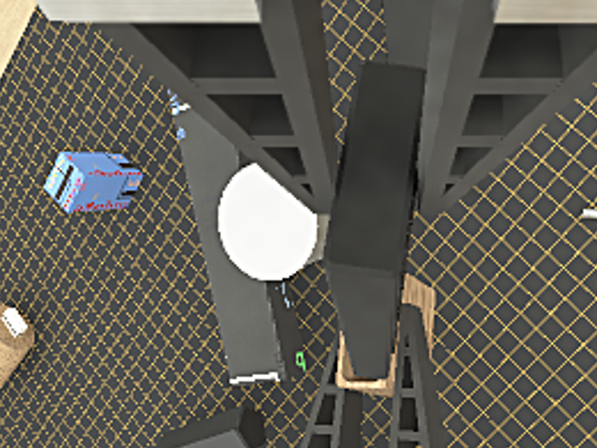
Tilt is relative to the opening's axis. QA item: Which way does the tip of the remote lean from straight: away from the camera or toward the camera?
The tip leans 24° away from the camera.

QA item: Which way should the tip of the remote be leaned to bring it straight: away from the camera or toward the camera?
The tip should be leaned 24° toward the camera.

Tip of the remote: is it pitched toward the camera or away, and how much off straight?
Away, 24°

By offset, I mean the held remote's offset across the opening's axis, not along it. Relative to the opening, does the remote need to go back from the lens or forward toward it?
Back from the lens, 12 mm.

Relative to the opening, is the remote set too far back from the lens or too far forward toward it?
Too far forward toward the lens, 12 mm.

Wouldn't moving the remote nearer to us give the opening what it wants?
No

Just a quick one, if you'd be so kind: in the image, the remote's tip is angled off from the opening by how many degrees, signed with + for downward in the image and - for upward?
+10°

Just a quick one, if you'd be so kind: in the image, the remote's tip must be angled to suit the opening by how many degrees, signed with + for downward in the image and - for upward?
-10°

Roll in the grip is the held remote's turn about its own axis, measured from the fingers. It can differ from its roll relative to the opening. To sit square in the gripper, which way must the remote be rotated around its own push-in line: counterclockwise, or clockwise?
It must be rotated counterclockwise, by 8 degrees.

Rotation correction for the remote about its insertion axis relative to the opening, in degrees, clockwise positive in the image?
-3

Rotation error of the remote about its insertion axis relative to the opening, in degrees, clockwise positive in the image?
+3
